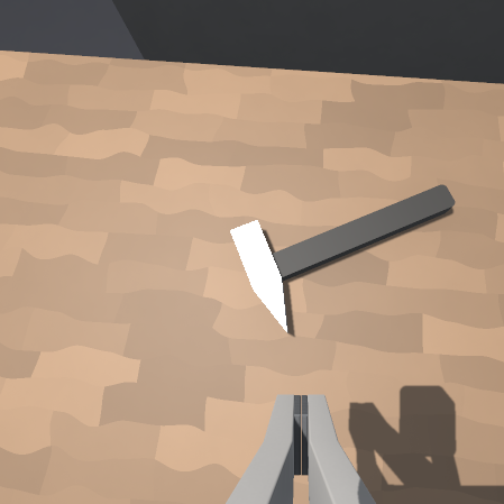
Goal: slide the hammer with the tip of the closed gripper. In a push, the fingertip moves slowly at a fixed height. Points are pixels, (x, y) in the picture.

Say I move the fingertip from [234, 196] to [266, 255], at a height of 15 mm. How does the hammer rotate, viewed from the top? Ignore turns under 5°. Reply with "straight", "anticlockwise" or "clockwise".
straight
